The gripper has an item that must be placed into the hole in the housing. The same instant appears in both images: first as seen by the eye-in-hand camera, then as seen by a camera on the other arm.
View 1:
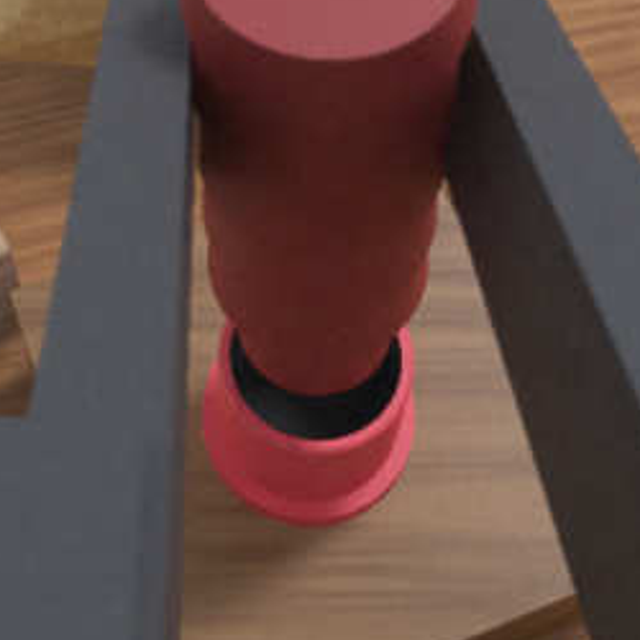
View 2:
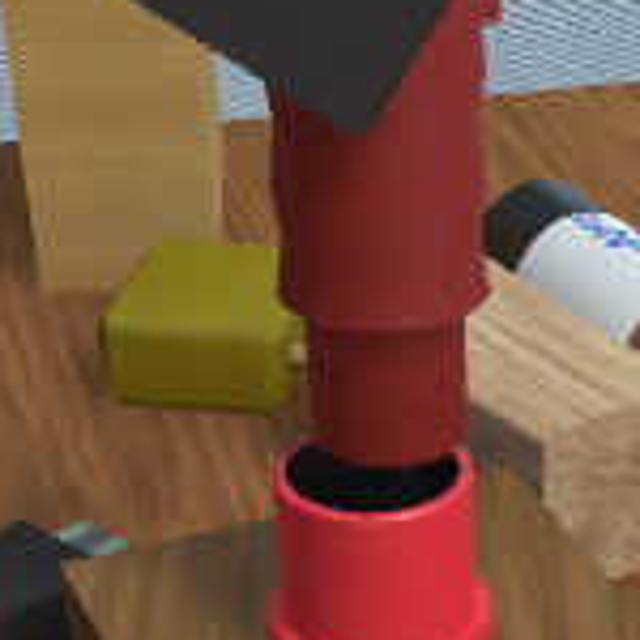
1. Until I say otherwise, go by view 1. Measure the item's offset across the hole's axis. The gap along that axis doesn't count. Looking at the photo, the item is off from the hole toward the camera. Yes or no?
No

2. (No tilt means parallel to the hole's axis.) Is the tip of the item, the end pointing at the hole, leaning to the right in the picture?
Yes

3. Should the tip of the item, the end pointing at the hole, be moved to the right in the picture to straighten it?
No
